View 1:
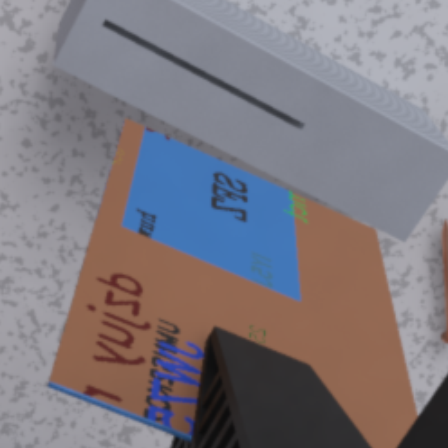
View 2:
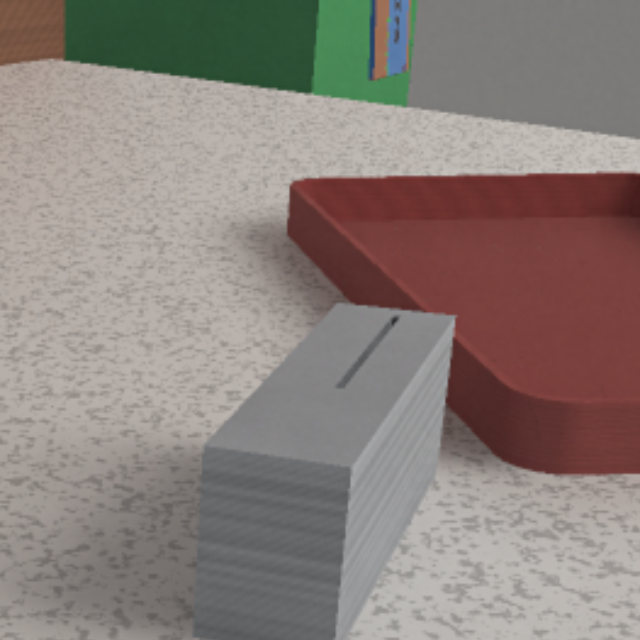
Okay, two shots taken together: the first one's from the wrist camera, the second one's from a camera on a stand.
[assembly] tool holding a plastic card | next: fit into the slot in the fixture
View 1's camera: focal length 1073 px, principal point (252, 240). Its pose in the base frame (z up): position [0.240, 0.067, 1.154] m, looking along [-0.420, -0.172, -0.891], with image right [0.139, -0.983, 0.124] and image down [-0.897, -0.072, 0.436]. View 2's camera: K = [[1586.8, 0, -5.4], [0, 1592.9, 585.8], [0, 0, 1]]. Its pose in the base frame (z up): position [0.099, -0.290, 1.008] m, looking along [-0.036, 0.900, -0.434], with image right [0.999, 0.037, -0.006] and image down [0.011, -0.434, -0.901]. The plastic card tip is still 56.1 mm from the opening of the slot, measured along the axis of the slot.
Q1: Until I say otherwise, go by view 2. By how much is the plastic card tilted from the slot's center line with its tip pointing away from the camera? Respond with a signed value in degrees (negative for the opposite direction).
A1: -6.2

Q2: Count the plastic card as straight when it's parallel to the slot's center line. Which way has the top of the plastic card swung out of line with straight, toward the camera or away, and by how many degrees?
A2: Away from the camera, 6.2°

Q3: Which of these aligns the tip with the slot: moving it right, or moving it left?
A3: Right

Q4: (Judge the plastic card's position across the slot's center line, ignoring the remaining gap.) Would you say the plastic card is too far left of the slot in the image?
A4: Yes

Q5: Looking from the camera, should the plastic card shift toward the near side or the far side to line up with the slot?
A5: Far side

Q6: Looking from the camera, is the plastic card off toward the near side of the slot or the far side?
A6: Near side

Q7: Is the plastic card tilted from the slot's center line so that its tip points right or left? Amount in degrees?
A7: 3.8° right

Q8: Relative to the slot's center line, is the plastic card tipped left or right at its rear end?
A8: Left

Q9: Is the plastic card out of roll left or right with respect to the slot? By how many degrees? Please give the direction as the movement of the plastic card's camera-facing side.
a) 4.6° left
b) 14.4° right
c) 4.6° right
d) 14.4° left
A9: c
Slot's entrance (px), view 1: (206, 76)
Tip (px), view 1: (253, 176)
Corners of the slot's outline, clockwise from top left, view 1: (107, 20), (302, 123), (299, 129), (104, 26)
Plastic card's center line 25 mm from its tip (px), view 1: (253, 235)
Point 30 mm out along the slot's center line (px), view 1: (218, 118)
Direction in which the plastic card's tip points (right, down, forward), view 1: [0.00, -0.46, 0.89]
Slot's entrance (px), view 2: (369, 349)
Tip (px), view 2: (389, 75)
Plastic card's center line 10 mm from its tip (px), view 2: (391, 20)
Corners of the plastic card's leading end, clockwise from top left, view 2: (369, 80), (403, 71), (407, 71), (374, 80)
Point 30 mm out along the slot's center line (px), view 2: (383, 206)
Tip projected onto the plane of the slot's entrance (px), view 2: (362, 356)
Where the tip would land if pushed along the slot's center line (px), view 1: (224, 87)

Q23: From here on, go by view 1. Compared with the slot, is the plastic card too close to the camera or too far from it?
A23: Too far
